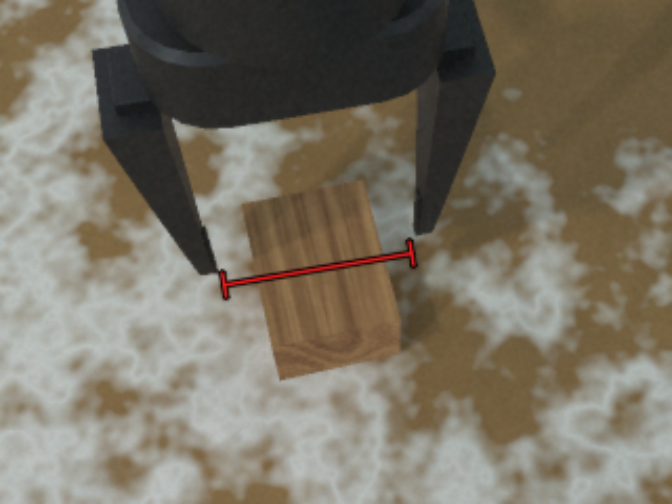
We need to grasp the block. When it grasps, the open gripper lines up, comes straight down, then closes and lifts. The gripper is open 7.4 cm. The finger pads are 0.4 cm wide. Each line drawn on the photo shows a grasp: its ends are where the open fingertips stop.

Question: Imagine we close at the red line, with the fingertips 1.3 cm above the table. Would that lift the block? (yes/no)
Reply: yes
